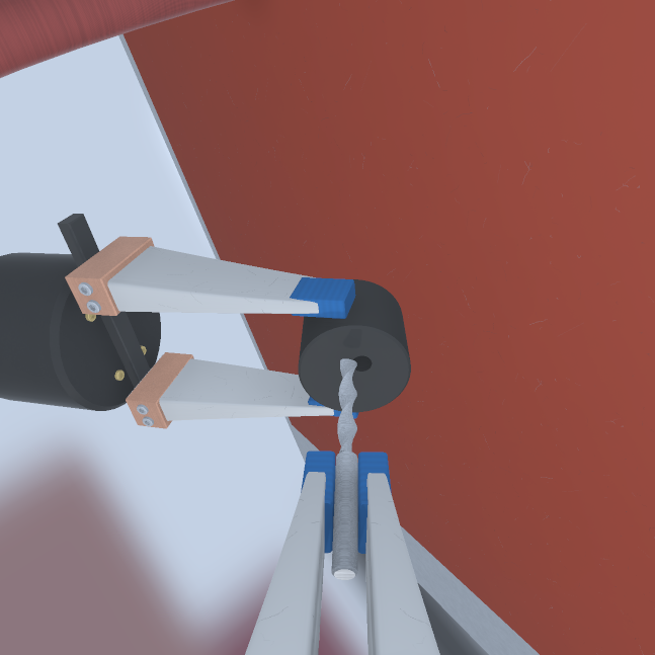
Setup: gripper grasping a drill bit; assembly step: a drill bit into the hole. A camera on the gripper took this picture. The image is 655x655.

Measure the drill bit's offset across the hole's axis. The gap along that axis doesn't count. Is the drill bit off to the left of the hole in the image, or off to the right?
It's off to the left.

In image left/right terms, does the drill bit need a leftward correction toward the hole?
No

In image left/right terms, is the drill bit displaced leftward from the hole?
Yes

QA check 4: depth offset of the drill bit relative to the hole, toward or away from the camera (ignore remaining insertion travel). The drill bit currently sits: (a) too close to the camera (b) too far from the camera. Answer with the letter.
a
